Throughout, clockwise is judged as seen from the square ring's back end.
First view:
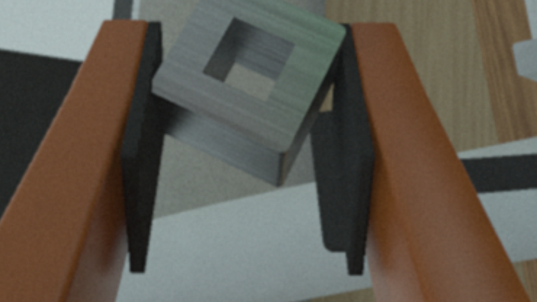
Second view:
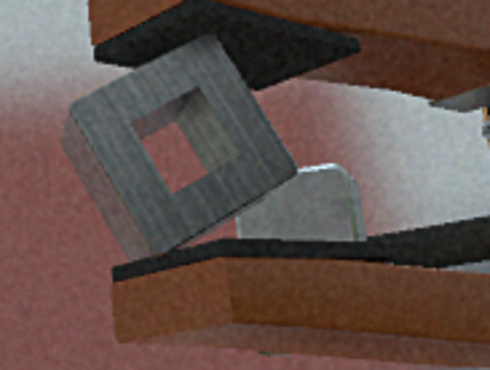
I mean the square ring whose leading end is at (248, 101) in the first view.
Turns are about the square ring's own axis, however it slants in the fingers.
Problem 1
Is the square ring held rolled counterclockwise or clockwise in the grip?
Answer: Clockwise
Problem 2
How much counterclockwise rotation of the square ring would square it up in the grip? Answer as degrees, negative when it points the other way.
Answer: 26
